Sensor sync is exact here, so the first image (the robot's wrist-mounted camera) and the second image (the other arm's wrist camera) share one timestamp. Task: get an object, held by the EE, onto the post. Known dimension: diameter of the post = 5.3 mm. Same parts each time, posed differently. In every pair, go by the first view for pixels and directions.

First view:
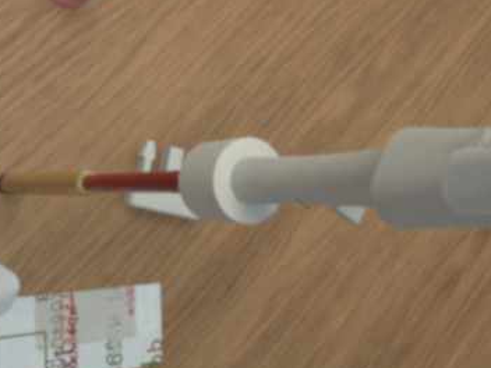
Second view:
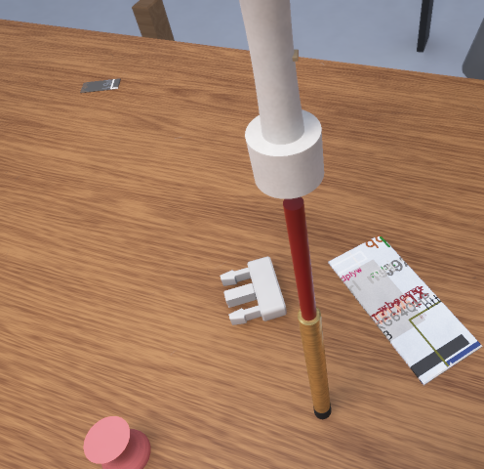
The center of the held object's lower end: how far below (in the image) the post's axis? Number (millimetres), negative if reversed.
0.0
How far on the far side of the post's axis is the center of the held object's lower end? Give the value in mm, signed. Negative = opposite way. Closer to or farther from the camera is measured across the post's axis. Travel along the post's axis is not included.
0.0
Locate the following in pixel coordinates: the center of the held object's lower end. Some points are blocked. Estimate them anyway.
(211, 181)
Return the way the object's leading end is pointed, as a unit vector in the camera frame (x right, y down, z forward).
[-0.40, 0.00, 0.92]

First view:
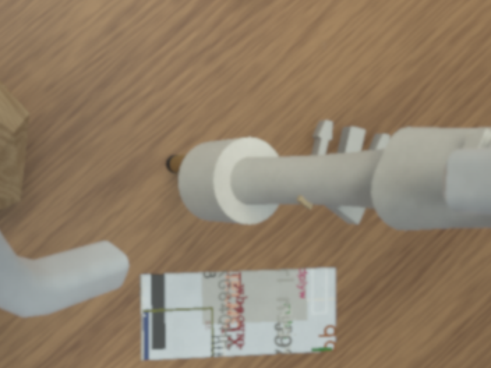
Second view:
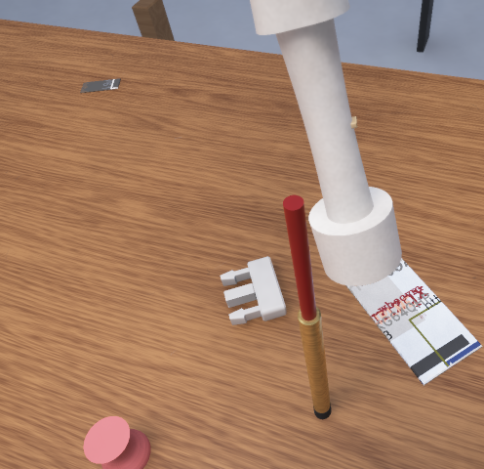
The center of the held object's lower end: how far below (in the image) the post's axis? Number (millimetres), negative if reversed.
+4.2
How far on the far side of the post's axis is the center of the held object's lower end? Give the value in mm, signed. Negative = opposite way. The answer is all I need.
-27.6
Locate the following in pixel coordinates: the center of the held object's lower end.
(211, 181)
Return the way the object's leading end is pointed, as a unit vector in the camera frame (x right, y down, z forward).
[-0.40, 0.00, 0.92]

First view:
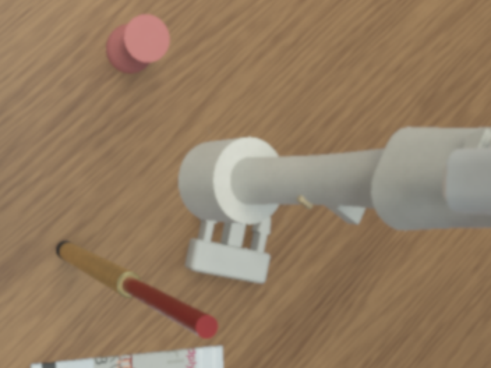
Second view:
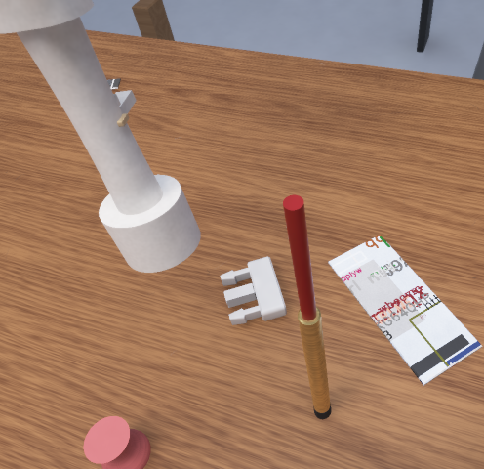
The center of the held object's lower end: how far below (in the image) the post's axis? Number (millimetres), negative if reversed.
-30.3
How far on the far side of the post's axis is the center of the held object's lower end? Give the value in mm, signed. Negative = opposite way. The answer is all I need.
-11.7
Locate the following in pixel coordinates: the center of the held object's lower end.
(211, 181)
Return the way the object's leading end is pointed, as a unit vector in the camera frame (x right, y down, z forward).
[-0.40, 0.00, 0.92]
